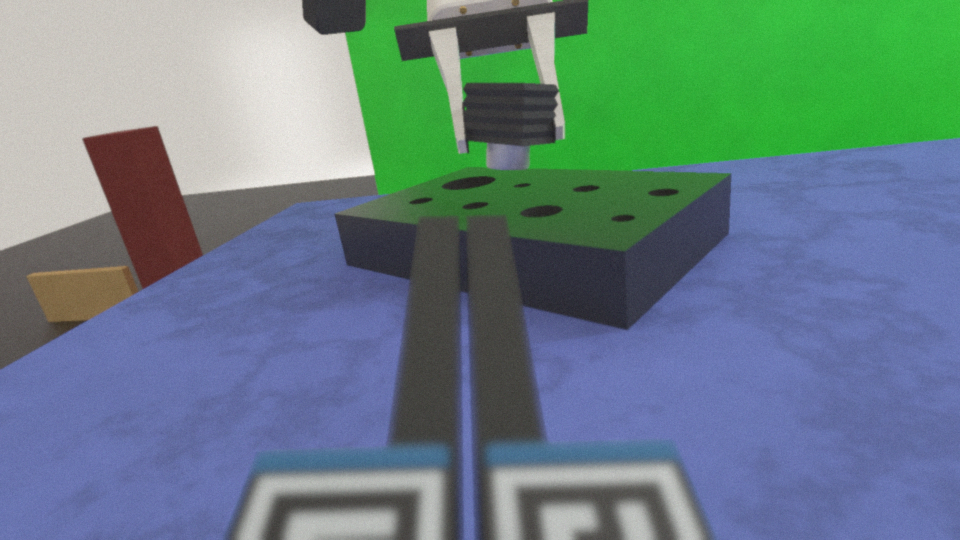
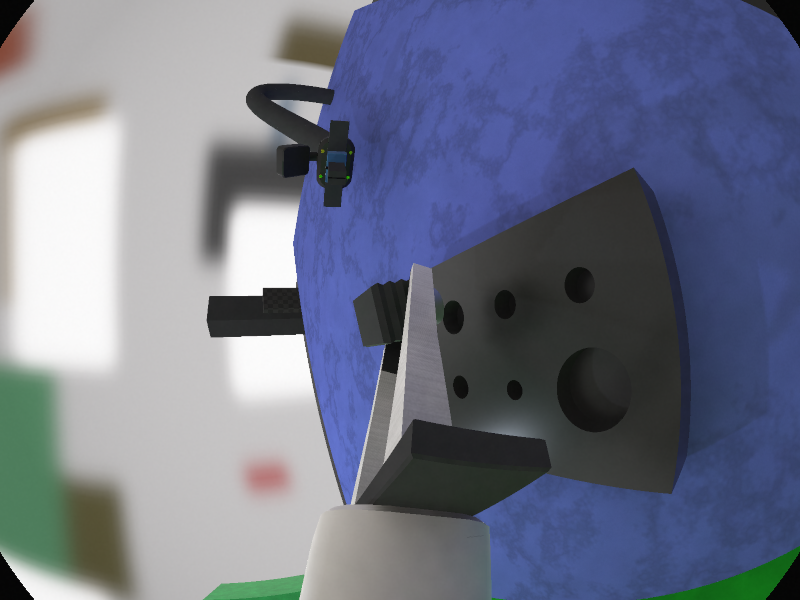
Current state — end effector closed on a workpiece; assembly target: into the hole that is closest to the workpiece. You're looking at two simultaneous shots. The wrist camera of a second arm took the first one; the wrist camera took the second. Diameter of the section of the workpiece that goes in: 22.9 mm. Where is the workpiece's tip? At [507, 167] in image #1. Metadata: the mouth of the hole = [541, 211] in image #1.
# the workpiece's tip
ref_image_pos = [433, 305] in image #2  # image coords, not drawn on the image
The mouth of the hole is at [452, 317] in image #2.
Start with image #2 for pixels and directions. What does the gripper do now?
Tilt the workpiece's rear end 9° up in the image and 4° toward the camera, pivoting on its tip. Move the workpiece 8 mm down in the image and 14 mm away from the camera. Then slide it straight in.

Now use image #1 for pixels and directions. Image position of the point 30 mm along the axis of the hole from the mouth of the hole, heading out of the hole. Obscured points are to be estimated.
[536, 155]

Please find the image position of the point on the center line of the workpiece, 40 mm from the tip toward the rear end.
[510, 88]

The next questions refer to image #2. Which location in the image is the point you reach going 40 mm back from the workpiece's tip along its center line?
[370, 318]

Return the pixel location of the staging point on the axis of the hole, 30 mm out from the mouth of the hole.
[414, 319]

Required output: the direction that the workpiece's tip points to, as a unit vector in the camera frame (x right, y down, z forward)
[0.89, -0.17, 0.42]

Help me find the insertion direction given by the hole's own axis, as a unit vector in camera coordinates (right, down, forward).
[0.88, -0.01, 0.47]

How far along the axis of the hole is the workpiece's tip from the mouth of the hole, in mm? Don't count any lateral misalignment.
25 mm

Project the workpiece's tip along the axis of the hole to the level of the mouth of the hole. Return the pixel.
[465, 304]

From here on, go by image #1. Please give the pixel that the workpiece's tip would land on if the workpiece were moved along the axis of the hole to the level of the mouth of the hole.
[512, 212]
